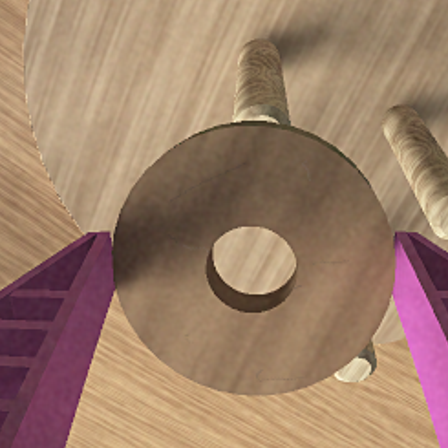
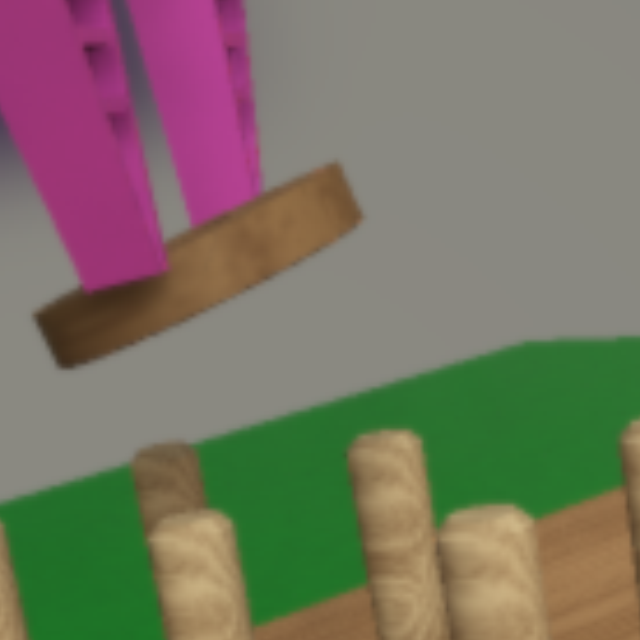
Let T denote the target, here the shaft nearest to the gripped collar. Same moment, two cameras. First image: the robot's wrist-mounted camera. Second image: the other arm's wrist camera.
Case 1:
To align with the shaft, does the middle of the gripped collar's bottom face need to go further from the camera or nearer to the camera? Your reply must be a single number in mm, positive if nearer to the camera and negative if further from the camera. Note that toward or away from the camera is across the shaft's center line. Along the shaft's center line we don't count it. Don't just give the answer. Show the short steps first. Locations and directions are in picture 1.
Picture 1: leading end at (255,254), shaft at (262,135)
Picture 2: leading end at (210,294), shaft at (187,518)
Let g be the gap along the axis, d the offset away from picture 1's camera, and s the offset to the right in picture 1
s ≈ -1.6 mm
In picture 1 it looks 18.0 mm out along the axis: 0.36 g + 0.93 d + 0.02 s = 18.0
In picture 2 it looks 25.8 mm out along the axis: 0.98 g - 0.06 d + 0.19 s = 25.8
Solving: g = 27.2 mm, d = 8.9 mm
So: +8.9

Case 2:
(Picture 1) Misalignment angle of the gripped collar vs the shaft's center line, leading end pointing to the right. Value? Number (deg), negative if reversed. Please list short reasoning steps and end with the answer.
Leading end at (255,254)
10 mm back along its center line: (249,277)
If it were straight, that would be at (255,293)
The difference has a component of 4.9 px to the left
At about 7.27 px/mm, that's 4.9 / 7.27 = 0.7 mm
Its tail end leans asin(0.7 / 10) = 4° that way, so its leading end points to the right
So: +4

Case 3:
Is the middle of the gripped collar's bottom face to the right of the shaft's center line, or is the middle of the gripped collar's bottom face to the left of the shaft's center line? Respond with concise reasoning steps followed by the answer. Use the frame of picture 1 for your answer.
Leading end at (255,254), shaft at (262,135)
Gap along the axis ≈ 27.1 mm
Pushed straight on, it lands at (254,178)
Its miss has a component of 8.5 px to the left
Scale that way ≈ 5.37 px/mm
Offset = 8.5 / 5.37 = 1.6 mm
So: Left

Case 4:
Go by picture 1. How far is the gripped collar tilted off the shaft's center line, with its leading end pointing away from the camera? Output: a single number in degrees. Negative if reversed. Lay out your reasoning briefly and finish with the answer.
Leading end at (255,254)
10 mm back along its center line: (249,277)
If it were straight, that would be at (255,293)
The difference has a component of 14.8 px nearer to the camera
At about 5.96 px/mm, that's 14.8 / 5.96 = 2.5 mm
Its tail end leans asin(2.5 / 10) = 14° that way, so its leading end points further from the camera
So: +14

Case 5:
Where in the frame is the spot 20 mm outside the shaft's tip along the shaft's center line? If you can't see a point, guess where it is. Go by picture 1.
(263,182)

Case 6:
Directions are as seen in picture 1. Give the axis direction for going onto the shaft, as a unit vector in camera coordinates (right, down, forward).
[0.00, -0.50, 0.87]

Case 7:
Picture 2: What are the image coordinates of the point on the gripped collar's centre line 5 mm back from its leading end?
(192,256)

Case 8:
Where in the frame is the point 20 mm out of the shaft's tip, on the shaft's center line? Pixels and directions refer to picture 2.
(157,361)

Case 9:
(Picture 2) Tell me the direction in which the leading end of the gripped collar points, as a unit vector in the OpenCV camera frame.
[0.44, 0.87, 0.23]

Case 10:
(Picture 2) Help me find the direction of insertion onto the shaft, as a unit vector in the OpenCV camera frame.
[0.19, 0.95, 0.26]

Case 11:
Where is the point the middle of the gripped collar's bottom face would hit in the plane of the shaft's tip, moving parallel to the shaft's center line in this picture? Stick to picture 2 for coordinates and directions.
(250,512)
